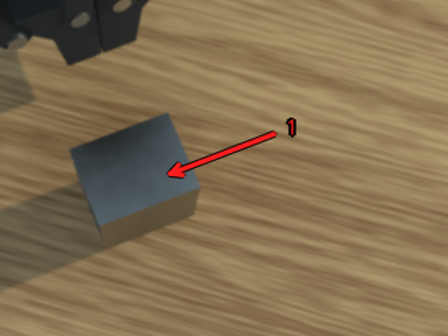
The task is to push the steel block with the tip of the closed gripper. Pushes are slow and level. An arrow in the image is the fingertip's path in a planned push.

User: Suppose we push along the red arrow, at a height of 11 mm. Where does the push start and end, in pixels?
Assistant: From [274, 134] to [170, 173]

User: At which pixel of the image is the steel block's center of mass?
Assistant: [135, 184]

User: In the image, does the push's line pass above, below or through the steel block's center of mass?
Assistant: Through it

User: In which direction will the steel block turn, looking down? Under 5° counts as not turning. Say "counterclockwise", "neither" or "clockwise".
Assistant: neither
